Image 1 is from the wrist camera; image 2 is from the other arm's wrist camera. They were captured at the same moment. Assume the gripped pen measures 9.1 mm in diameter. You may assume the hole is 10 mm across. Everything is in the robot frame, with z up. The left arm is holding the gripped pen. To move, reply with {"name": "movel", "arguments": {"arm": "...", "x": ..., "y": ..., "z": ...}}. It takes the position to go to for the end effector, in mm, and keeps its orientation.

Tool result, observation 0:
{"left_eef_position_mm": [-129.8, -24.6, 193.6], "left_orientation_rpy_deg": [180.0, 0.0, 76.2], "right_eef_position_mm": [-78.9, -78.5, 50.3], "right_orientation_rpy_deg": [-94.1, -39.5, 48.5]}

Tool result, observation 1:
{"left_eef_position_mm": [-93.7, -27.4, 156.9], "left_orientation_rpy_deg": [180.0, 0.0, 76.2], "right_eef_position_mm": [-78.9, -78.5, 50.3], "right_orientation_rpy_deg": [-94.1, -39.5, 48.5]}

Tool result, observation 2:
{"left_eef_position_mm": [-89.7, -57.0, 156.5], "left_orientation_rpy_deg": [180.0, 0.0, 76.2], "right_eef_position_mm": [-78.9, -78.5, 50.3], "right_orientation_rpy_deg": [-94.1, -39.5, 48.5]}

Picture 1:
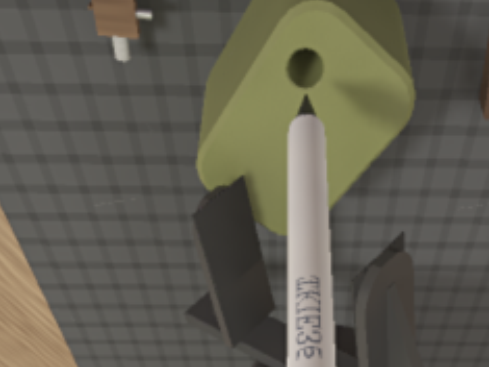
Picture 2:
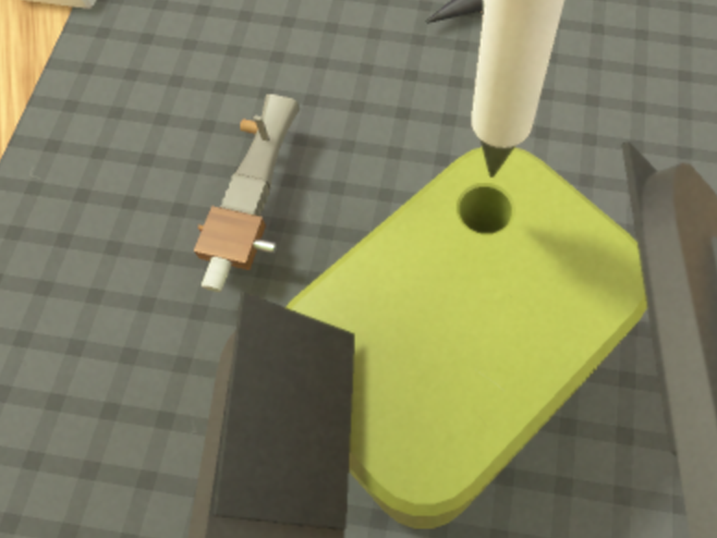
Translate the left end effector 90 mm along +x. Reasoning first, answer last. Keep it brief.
Now at [-89.7, -57.0, 156.5]
Move by [90.0, 0.0, 0.0]
x: -89.7 + 90.0 = 0.3
y: -57.0 + 0.0 = -57.0
z: 156.5 + 0.0 = 156.5
Answer: {"name": "movel", "arguments": {"arm": "left", "x": 0.3, "y": -57.0, "z": 156.5}}
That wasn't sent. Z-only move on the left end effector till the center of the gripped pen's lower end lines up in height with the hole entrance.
{"name": "movel", "arguments": {"arm": "left", "x": -89.7, "y": -57.0, "z": 143.8}}
